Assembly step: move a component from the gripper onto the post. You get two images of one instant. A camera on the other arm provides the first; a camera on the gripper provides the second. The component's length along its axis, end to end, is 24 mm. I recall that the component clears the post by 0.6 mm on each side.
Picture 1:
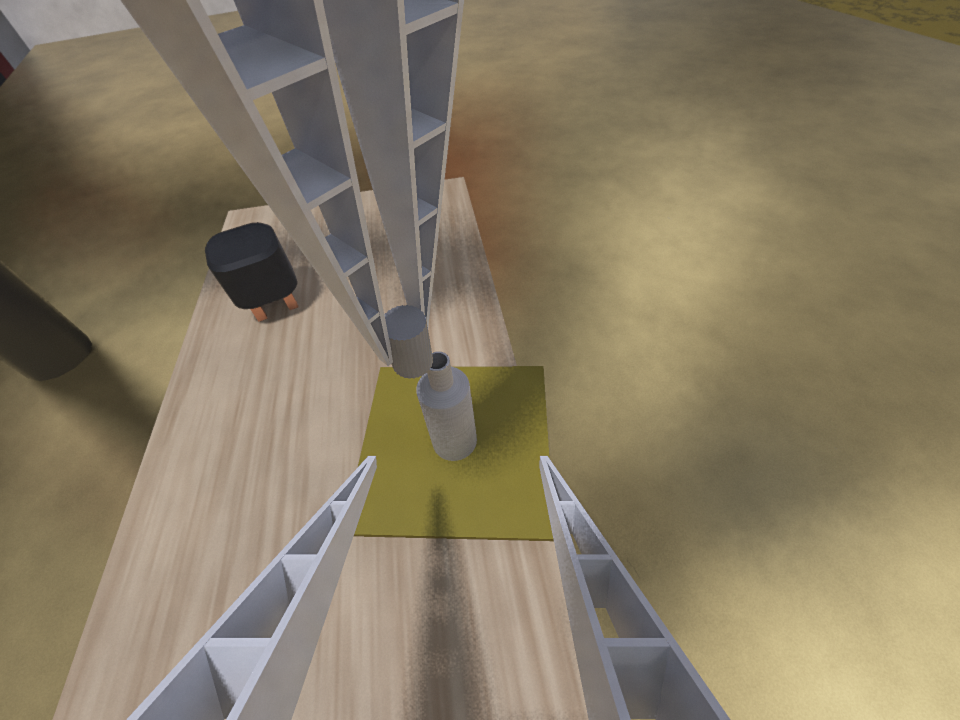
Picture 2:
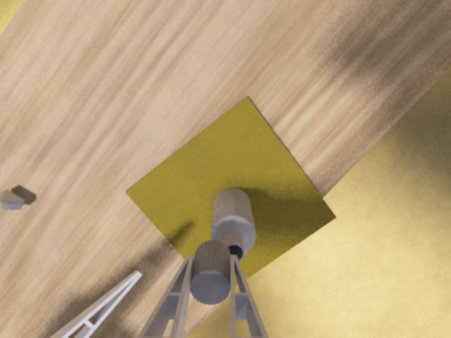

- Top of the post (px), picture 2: x=234, y=253
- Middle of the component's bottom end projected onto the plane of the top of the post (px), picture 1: x=415, y=372
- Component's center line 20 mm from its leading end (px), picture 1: x=404, y=329
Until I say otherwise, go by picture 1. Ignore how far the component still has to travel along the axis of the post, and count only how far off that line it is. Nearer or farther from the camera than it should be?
nearer
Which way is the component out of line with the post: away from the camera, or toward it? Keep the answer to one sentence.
It is out of line toward the camera.
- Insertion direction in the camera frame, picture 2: [-0.01, -0.25, 0.97]
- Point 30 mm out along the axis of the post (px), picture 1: x=425, y=309
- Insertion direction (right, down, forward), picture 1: [0.06, 0.62, 0.78]
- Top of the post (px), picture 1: x=437, y=360
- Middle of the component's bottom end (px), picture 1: x=412, y=361
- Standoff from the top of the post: 7.5 mm
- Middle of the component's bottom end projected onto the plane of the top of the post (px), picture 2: x=213, y=248
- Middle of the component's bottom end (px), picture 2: x=212, y=255
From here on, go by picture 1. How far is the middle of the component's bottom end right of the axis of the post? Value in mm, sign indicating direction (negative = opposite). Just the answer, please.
-9.5
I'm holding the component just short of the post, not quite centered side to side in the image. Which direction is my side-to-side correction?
Rightward.
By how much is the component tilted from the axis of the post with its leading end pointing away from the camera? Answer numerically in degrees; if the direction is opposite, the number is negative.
4
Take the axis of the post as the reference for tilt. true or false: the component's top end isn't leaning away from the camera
true
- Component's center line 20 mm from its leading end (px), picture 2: x=210, y=282
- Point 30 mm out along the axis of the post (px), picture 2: x=235, y=288
